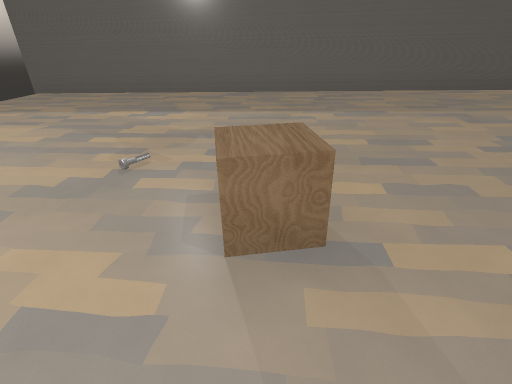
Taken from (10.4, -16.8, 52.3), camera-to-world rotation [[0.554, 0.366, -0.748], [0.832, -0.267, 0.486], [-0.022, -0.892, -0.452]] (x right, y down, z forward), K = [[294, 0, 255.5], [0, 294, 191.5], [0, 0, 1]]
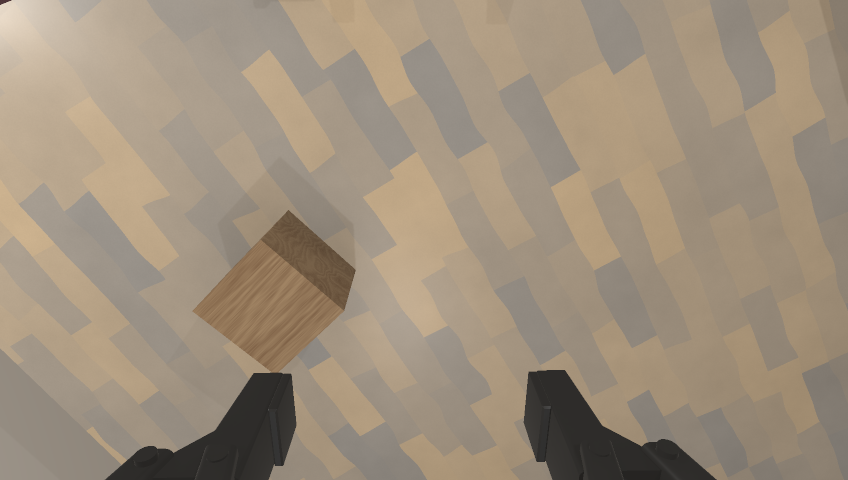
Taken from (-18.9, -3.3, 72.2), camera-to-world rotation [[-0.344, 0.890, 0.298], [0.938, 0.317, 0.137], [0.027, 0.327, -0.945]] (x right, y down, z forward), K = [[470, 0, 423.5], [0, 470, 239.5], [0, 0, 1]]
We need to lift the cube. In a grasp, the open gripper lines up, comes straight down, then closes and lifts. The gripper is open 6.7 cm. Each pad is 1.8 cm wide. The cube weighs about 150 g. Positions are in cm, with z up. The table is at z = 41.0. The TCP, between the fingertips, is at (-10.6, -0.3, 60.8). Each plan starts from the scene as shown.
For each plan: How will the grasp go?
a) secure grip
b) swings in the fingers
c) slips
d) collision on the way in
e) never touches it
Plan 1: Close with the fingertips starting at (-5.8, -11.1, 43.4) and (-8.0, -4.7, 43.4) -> c
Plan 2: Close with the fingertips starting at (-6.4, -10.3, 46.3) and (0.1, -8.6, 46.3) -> c
